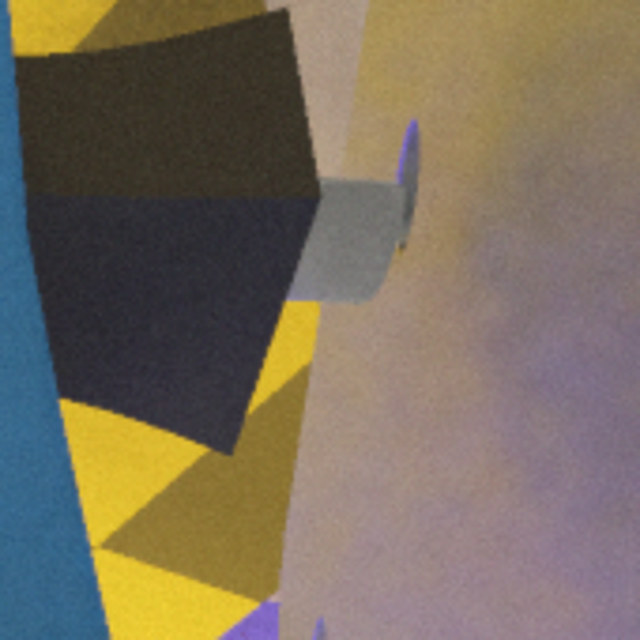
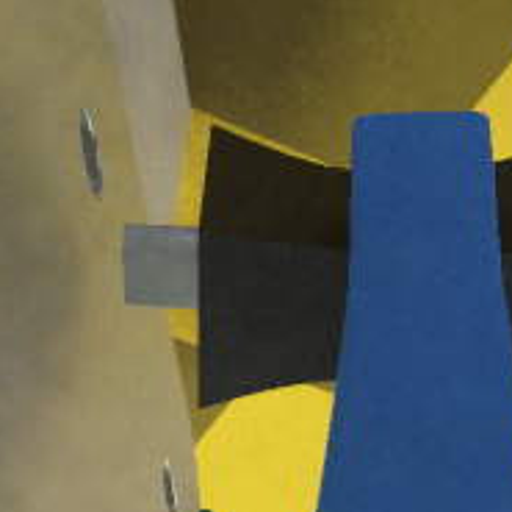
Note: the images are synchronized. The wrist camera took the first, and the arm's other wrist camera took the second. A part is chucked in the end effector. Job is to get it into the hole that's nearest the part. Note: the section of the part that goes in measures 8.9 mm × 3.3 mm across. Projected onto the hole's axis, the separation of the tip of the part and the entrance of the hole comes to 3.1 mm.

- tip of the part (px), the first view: (383, 244)
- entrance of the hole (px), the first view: (406, 187)
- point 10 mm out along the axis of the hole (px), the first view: (220, 192)
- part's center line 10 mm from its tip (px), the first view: (187, 233)
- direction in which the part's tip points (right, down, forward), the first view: [1.00, 0.06, 0.08]
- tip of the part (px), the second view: (125, 265)
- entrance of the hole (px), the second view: (91, 153)
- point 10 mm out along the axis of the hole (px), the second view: (212, 150)
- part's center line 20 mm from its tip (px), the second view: (372, 278)
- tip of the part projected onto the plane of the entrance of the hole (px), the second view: (87, 266)
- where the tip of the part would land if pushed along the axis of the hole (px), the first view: (445, 242)

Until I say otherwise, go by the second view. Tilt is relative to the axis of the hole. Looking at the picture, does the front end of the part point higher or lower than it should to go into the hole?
higher

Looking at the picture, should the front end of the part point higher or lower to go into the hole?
lower

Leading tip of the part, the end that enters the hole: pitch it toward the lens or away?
Away

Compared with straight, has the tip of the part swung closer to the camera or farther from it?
closer

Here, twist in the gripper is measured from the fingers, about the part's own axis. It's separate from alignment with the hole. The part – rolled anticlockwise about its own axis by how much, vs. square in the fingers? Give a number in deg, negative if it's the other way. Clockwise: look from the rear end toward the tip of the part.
-2.0

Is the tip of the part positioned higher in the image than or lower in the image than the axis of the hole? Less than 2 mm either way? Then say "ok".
lower

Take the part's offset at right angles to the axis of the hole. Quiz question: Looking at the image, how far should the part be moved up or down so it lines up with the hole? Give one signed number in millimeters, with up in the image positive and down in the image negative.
+9 mm

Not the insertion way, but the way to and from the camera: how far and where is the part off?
2 mm too close to the camera
